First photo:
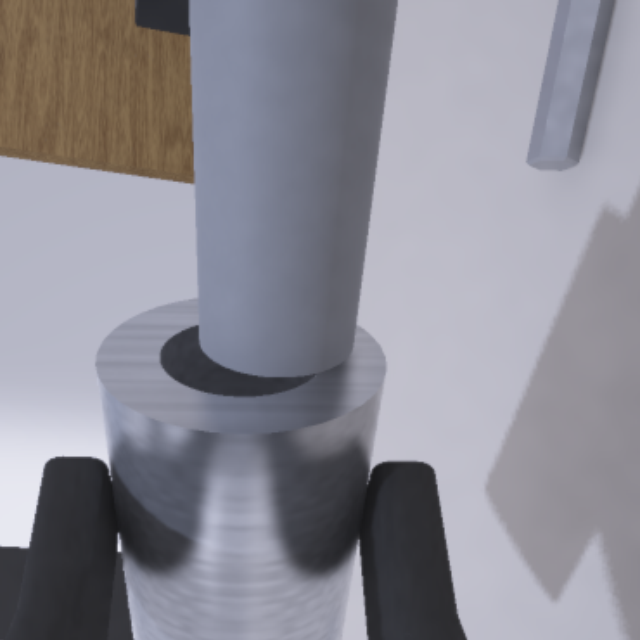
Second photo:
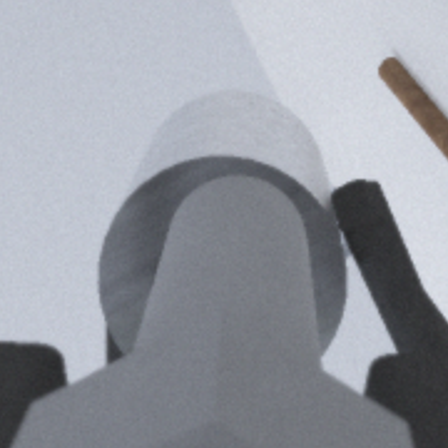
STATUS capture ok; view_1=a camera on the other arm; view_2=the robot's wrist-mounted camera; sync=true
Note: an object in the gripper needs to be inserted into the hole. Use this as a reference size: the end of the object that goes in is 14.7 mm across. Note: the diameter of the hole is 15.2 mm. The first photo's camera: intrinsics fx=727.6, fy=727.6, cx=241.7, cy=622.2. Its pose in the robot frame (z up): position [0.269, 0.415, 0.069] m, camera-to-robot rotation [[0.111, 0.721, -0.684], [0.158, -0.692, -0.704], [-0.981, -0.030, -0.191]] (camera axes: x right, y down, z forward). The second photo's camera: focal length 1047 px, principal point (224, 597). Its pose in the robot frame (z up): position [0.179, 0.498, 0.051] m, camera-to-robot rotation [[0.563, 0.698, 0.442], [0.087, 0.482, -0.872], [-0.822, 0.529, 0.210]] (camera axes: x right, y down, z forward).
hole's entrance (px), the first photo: (241, 355)
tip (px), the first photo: (276, 339)
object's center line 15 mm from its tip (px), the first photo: (285, 158)
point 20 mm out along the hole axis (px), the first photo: (244, 92)
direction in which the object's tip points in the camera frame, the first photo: [-0.01, 0.69, 0.72]
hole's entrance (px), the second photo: (222, 288)
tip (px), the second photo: (237, 249)
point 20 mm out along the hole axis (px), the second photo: (214, 355)
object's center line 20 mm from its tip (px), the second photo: (231, 311)
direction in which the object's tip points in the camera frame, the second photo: [0.03, -0.55, 0.83]
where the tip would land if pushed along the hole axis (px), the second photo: (237, 248)
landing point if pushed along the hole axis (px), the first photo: (276, 341)
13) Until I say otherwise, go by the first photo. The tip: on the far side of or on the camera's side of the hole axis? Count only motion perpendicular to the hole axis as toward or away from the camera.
far side
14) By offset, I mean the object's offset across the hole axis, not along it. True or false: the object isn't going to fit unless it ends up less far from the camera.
True
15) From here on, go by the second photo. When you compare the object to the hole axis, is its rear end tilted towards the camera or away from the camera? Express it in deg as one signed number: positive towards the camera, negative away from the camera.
0
